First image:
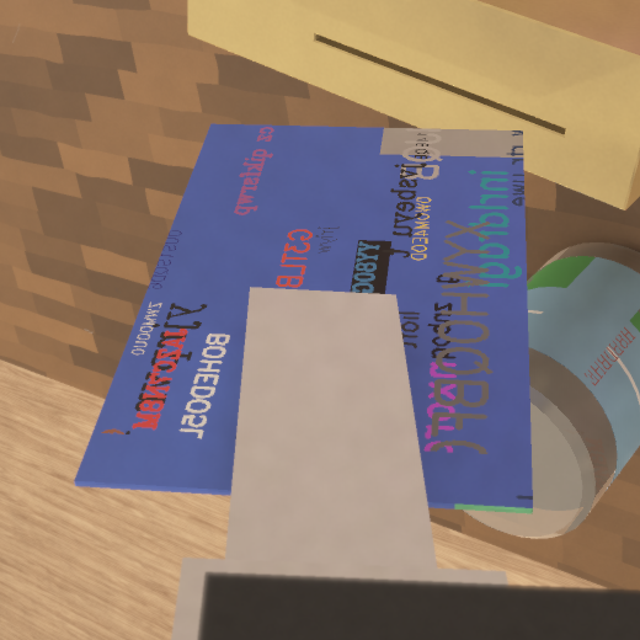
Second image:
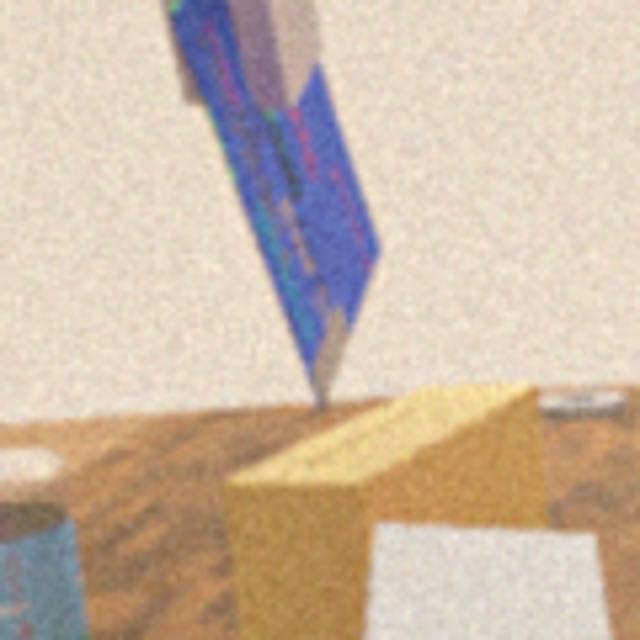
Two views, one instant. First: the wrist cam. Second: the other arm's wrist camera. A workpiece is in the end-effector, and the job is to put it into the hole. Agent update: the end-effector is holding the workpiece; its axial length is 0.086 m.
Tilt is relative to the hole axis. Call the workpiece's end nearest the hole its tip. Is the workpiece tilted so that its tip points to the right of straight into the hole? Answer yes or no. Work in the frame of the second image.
yes

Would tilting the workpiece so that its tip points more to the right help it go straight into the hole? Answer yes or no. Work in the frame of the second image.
no

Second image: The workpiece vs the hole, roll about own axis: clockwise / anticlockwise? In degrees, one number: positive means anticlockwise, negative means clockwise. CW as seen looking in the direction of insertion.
6

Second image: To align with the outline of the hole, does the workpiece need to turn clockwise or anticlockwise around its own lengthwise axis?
Clockwise

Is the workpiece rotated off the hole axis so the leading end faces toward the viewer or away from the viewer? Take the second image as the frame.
Away

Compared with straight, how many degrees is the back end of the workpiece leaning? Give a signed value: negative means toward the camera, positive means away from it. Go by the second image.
-27°

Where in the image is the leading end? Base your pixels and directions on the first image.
(364, 128)

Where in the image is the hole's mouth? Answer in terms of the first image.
(433, 82)

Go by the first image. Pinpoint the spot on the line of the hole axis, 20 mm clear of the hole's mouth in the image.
(372, 123)

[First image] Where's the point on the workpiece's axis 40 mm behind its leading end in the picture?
(339, 265)

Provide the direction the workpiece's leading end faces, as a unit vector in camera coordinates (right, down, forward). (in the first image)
[0.12, -0.64, 0.76]

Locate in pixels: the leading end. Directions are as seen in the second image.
(353, 326)

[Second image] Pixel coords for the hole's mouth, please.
(363, 435)

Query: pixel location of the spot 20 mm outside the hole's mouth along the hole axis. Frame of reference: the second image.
(354, 338)

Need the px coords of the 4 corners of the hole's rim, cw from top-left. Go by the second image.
(305, 463), (409, 411), (414, 411), (311, 463)

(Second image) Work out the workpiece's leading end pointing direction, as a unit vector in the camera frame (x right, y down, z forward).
[0.23, 0.68, 0.69]

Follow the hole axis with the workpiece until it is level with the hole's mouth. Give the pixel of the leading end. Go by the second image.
(363, 435)

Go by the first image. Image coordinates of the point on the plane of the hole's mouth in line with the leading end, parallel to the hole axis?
(433, 82)
